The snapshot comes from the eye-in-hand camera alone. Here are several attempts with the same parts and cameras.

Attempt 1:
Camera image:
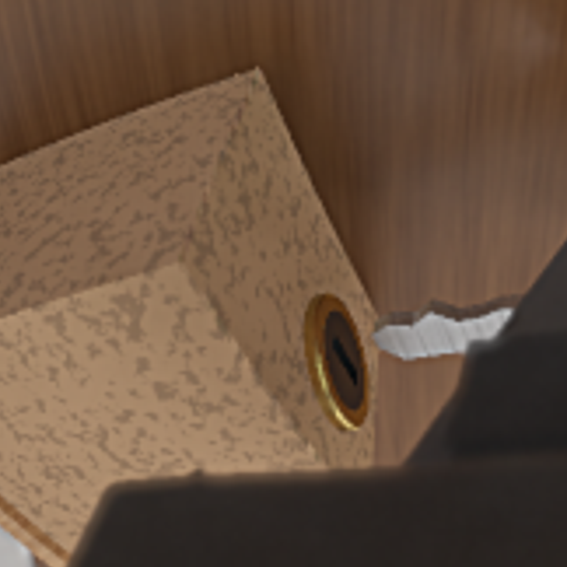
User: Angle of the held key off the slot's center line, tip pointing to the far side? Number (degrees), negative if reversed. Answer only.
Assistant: 3.7

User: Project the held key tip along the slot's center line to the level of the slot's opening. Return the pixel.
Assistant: (336, 343)

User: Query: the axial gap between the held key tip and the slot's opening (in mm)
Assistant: 6.0

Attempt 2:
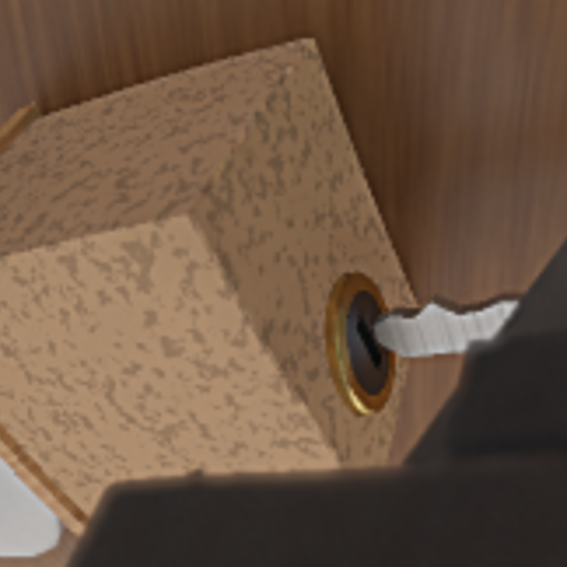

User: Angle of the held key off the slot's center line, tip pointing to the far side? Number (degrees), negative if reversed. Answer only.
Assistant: -0.5

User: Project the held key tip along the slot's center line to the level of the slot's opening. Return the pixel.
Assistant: (372, 330)

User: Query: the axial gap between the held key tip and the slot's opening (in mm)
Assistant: 0.8

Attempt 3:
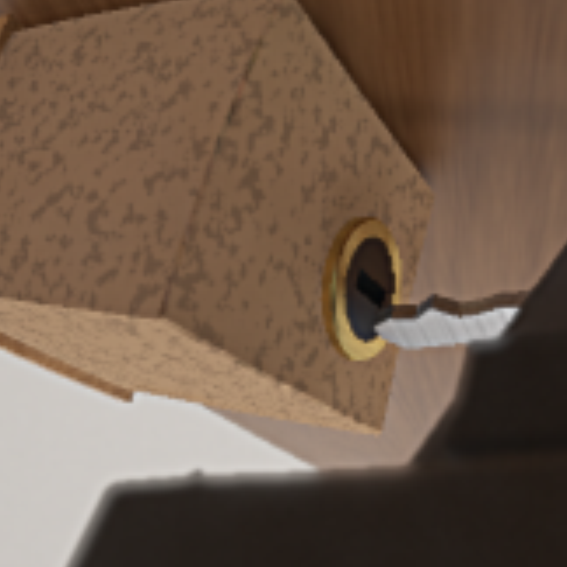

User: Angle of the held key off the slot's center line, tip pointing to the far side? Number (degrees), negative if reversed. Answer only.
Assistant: -4.7

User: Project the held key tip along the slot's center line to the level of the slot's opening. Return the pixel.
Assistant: (376, 325)

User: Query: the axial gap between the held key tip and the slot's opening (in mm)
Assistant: 0.5

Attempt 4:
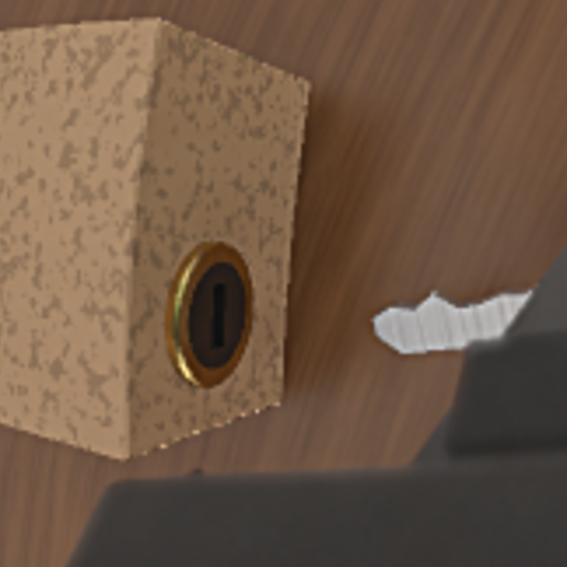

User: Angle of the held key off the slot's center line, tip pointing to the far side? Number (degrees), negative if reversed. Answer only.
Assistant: 2.0

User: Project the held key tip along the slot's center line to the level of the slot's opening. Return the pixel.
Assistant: (261, 307)

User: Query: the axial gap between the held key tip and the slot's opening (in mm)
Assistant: 18.9

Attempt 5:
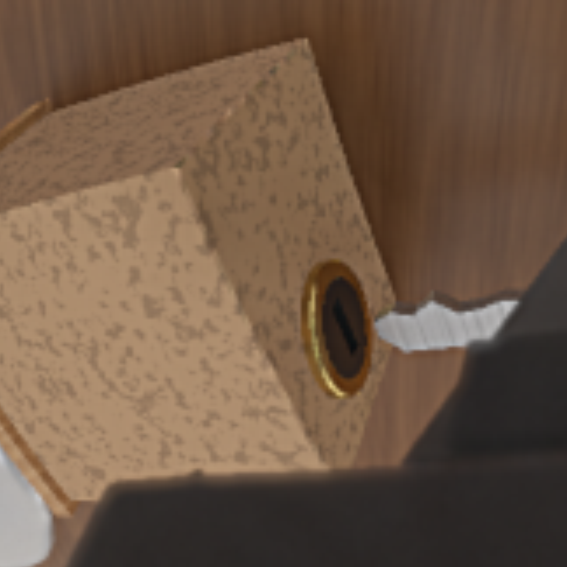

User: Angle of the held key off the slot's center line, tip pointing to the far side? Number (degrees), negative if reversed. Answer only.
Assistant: 0.0

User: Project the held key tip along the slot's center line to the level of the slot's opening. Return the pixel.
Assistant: (345, 328)

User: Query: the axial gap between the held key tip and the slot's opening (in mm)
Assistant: 5.2
